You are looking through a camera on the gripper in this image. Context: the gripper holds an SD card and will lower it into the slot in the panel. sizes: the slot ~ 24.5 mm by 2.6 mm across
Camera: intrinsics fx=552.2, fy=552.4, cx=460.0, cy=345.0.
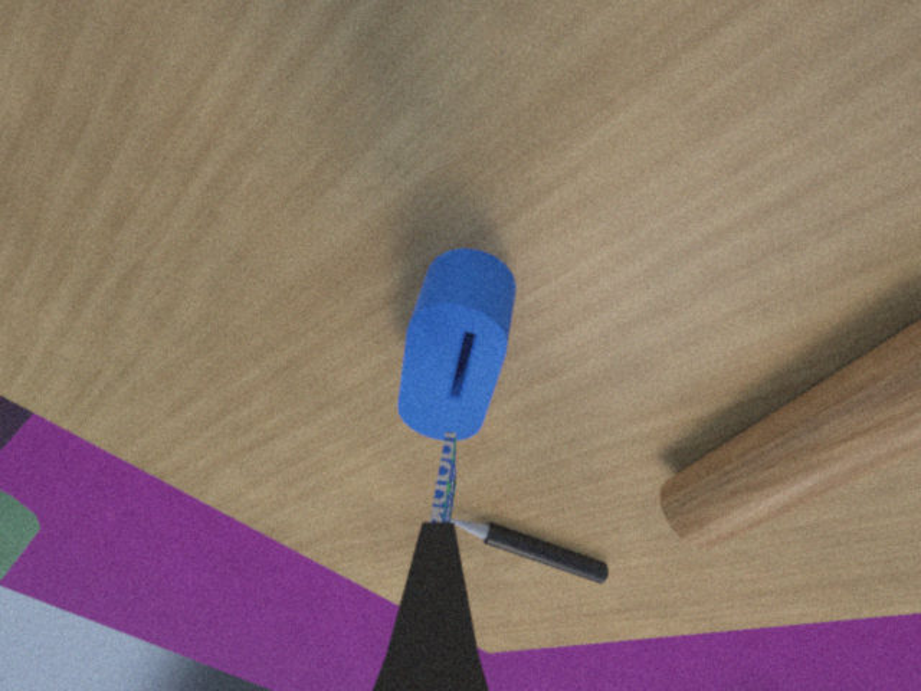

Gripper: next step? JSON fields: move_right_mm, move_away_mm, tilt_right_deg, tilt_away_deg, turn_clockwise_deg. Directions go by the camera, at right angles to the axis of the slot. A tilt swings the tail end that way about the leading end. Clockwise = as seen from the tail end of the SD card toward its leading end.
{"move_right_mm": -2.3, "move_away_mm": -0.1, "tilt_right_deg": -3, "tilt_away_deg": -5, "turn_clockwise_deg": 8}
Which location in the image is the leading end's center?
(451, 459)
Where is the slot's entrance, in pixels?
(461, 368)
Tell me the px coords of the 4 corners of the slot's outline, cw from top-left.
(464, 333), (475, 335), (458, 400), (449, 397)
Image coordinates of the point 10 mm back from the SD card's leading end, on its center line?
(443, 504)
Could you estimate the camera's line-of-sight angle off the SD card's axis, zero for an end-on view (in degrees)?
63°
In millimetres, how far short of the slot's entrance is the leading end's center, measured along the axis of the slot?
26 mm
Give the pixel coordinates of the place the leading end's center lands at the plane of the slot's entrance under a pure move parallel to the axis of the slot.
(470, 371)
